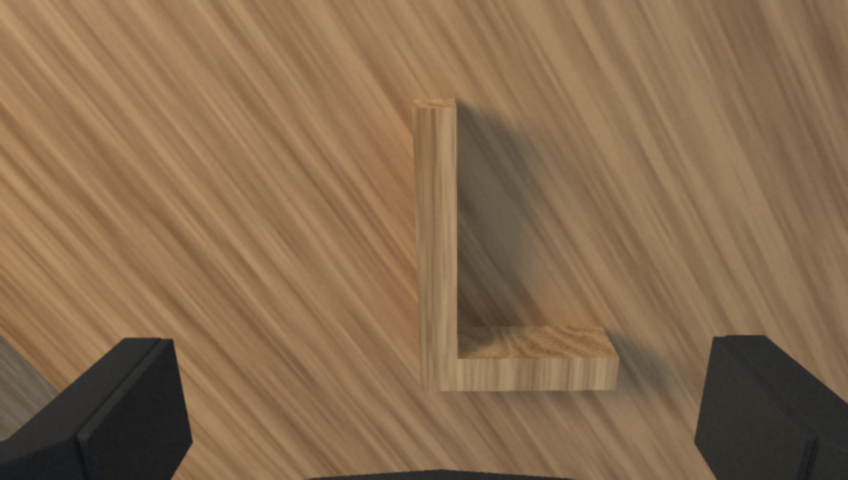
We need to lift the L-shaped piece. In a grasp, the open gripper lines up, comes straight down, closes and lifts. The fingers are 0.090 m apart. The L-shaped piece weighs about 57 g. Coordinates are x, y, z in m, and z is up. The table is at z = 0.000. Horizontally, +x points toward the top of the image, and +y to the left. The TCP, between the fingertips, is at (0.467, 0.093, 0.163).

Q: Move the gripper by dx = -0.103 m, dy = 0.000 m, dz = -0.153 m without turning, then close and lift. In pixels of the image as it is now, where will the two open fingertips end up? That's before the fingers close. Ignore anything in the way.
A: (344, 383) and (529, 382)

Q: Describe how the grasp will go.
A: A finger hits the L-shaped piece on the way in.

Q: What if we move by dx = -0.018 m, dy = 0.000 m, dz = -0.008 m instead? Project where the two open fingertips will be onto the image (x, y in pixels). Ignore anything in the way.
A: (213, 445) and (668, 445)
